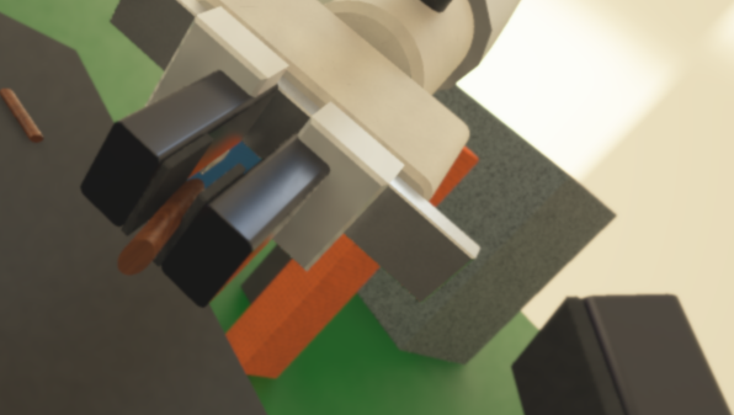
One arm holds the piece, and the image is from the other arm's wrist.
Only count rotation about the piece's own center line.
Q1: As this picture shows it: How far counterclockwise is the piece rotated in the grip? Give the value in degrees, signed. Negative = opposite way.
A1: -6.6
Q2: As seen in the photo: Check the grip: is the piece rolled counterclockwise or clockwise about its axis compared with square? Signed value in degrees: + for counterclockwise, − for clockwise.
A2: -6.6
